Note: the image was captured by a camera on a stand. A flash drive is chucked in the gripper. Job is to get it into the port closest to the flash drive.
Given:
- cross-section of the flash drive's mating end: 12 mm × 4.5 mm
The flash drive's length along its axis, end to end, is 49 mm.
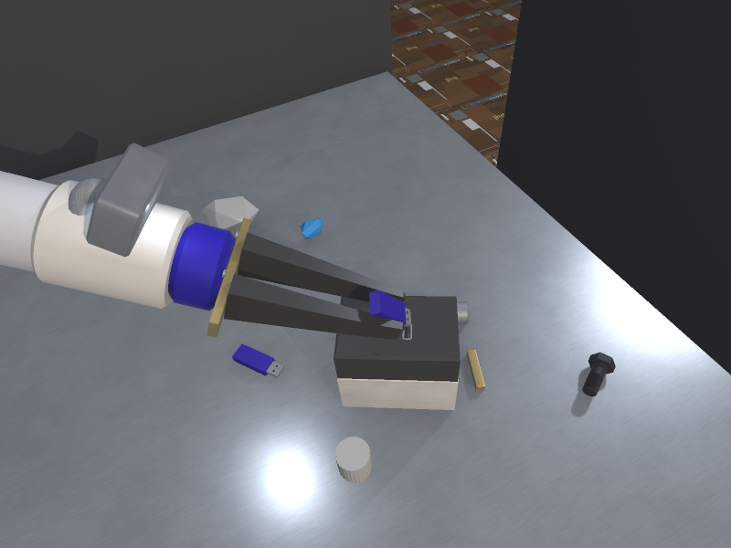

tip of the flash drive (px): (408, 318)
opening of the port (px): (407, 331)
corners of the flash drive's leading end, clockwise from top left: (405, 311), (410, 309), (411, 325), (406, 326)
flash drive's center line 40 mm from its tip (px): (381, 305)
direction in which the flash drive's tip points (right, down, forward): [0.52, 0.28, 0.80]
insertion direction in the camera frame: [0.07, 0.66, 0.75]
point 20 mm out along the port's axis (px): (407, 316)
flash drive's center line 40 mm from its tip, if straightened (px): (408, 283)
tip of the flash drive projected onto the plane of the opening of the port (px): (408, 331)

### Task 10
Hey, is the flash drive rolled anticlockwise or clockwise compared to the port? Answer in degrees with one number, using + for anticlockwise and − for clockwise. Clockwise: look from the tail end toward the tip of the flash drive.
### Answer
0

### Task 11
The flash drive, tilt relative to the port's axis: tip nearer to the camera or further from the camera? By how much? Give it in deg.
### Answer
further, 22°

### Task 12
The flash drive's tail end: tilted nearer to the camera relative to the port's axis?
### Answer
yes

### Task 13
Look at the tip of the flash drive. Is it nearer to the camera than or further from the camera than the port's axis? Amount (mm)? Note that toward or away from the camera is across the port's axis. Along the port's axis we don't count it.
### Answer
0.0 mm

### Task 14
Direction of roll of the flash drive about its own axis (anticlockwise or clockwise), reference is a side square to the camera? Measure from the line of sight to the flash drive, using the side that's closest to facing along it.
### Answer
anticlockwise
